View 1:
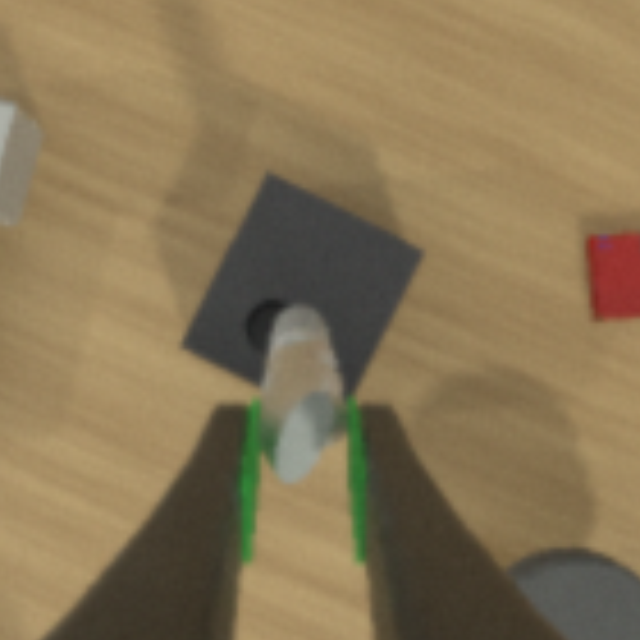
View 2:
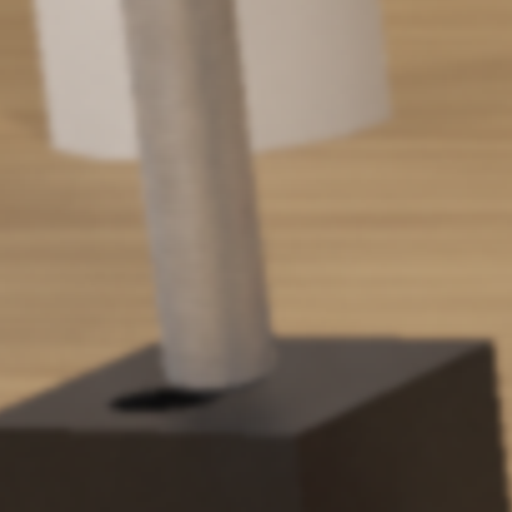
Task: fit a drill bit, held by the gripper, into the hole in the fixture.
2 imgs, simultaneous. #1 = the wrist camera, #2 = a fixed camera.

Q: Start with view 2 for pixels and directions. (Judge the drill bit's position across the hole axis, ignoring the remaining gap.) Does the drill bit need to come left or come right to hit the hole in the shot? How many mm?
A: Left, 4.7 mm
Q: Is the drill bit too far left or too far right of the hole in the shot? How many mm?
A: Right, 4.7 mm
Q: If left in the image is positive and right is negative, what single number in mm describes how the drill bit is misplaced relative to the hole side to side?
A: -4.7 mm
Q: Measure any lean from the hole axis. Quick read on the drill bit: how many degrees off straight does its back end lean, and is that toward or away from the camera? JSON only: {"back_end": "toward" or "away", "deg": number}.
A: {"back_end": "toward", "deg": 7}
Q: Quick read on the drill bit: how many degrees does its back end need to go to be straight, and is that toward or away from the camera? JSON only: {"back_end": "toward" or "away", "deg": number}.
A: {"back_end": "away", "deg": 7}
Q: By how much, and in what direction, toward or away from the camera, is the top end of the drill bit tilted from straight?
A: 7° toward the camera
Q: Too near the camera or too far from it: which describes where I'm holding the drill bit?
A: Too near the camera.
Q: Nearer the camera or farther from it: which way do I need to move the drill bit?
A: Farther from it.
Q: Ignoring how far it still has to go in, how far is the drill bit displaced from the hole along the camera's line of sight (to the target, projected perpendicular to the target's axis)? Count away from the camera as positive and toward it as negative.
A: -1.4 mm
